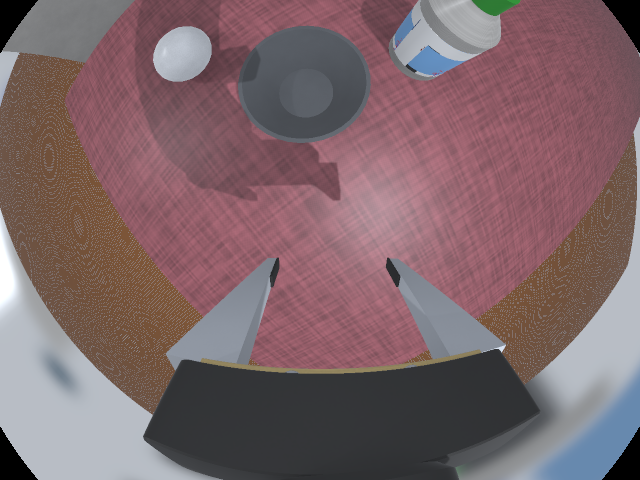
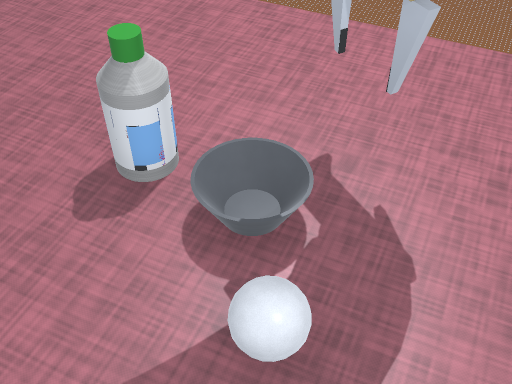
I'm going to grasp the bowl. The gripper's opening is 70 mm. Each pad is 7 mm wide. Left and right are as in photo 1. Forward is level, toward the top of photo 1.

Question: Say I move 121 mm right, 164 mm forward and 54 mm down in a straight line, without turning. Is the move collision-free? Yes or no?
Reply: No
